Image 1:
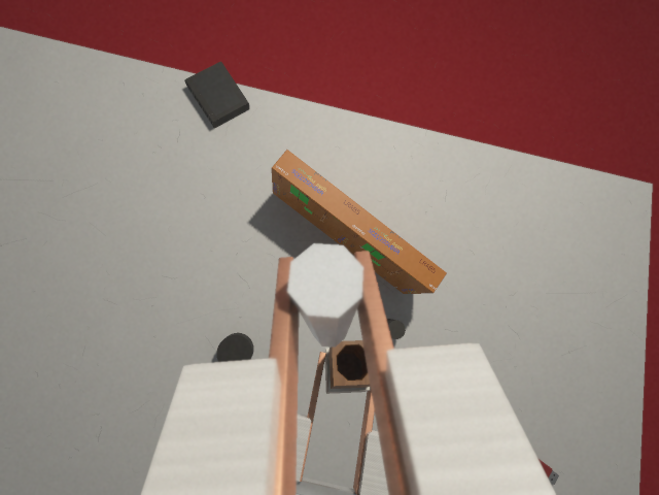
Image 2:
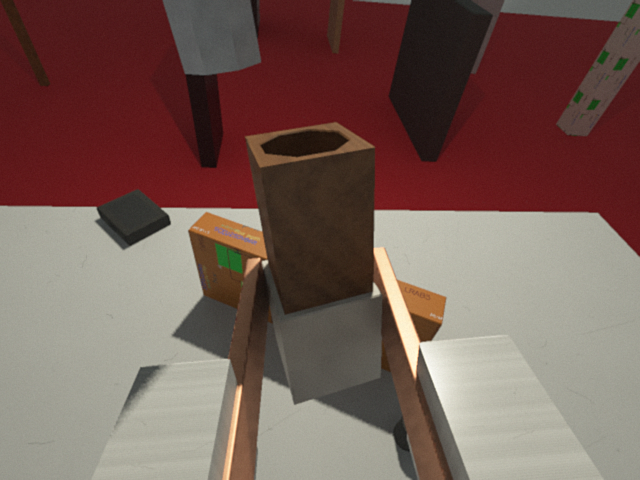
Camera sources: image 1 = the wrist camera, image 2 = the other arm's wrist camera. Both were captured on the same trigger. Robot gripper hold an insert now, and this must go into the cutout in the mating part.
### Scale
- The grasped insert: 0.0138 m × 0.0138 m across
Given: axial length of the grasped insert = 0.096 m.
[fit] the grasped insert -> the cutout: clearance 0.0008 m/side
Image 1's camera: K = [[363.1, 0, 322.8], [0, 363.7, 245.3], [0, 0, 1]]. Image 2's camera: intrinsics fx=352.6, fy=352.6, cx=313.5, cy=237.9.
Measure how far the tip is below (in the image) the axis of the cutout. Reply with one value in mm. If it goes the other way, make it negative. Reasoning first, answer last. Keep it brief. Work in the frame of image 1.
Tip at (329,330), cutout at (353,362)
Gap along the axis ≈ 12.9 mm
Pushed straight in, it lands at (328,335)
Its miss has a component of 26.5 px up in the image
Scale that way ≈ 2.22 px/mm
Offset = 26.5 / 2.22 = 11.9 mm
=> -11.9

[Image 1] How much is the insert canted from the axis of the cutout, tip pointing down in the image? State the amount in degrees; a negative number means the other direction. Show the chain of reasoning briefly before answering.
Tip at (329,330)
50 mm back along its center line: (328,314)
If it were straight, that would be at (336,299)
The difference has a component of 14.1 px down in the image
At about 3.18 px/mm, that's 14.1 / 3.18 = 4.4 mm
Its back end leans asin(4.4 / 50) = 5° that way, so its tip points up in the image
=> -5

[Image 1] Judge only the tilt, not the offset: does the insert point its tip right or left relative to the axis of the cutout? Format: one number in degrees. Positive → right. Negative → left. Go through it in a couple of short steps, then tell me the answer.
Tip at (329,330)
50 mm back along its center line: (328,314)
If it were straight, that would be at (336,299)
The difference has a component of 8.0 px left
At about 3.23 px/mm, that's 8.0 / 3.23 = 2.5 mm
Its back end leans asin(2.5 / 50) = 3° that way, so its tip points right
=> 3
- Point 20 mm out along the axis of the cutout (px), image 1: (358,356)
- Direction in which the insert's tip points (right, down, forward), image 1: [0.02, 0.32, 0.95]
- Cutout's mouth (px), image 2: (303,141)
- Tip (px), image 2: (223,64)
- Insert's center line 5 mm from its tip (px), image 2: (216,34)
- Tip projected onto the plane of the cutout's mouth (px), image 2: (237,134)

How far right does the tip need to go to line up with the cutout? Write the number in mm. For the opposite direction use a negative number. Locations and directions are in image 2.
12.5
